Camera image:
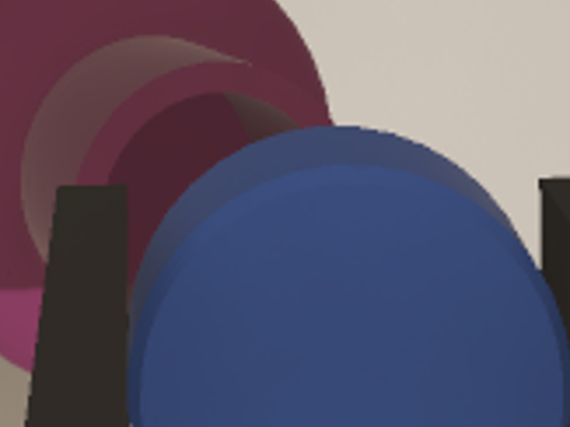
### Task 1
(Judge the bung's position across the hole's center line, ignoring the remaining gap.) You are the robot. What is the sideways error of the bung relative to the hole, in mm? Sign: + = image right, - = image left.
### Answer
+4.9 mm

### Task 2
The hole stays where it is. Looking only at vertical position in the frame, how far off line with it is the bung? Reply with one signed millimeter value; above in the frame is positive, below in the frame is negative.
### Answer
+1.0 mm

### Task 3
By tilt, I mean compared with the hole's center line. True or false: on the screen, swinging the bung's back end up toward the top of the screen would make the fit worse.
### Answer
False

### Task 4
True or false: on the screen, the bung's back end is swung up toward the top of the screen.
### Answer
False

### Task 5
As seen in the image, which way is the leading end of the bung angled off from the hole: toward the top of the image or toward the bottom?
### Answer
top

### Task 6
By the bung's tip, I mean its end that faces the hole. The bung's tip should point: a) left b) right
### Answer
a
